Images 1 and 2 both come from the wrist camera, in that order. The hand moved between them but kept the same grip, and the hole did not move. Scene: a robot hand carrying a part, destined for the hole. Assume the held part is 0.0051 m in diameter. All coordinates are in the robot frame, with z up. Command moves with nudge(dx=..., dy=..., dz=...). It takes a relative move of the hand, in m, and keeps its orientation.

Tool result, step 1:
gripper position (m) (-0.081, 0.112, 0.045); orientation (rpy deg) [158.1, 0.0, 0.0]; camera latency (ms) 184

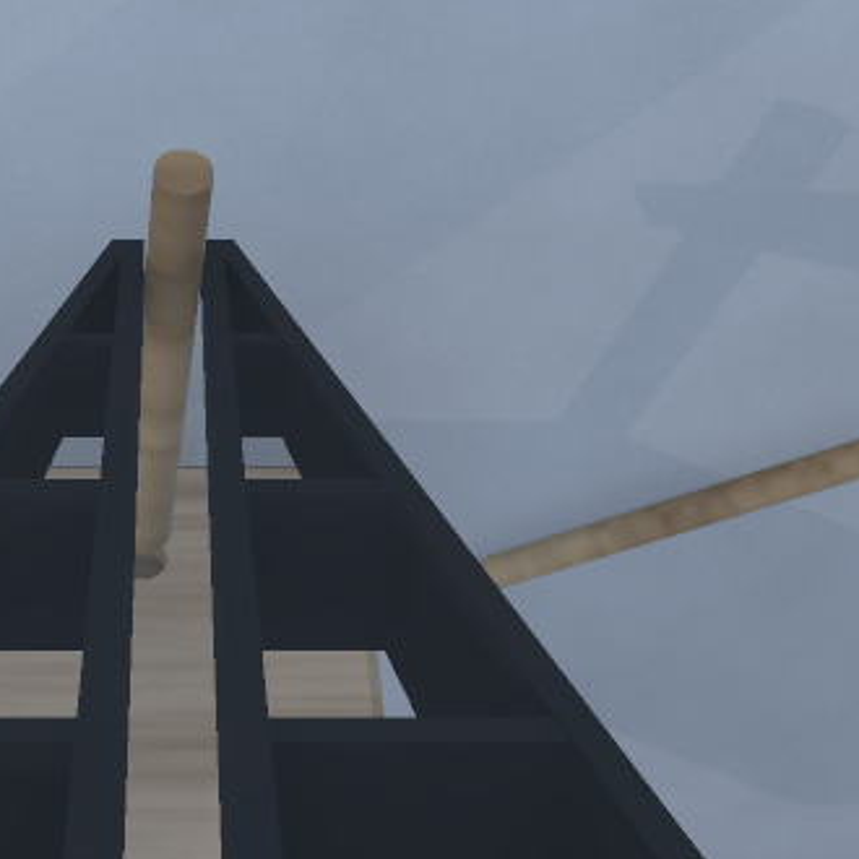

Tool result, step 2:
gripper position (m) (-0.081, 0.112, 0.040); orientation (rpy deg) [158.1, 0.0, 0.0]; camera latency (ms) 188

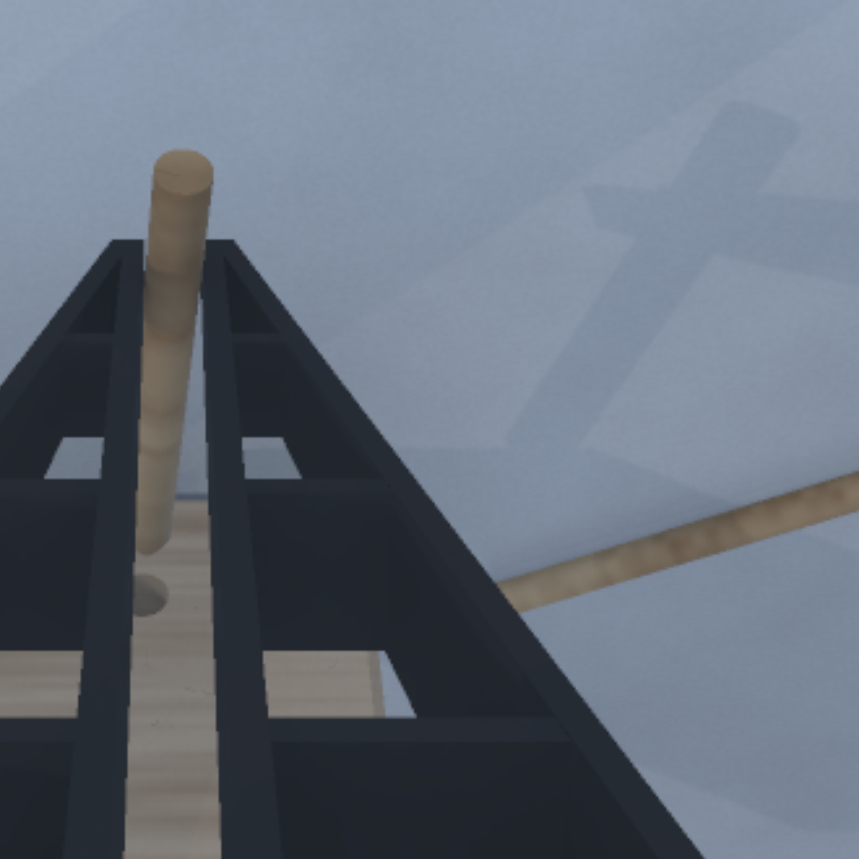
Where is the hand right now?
(-0.081, 0.112, 0.040)
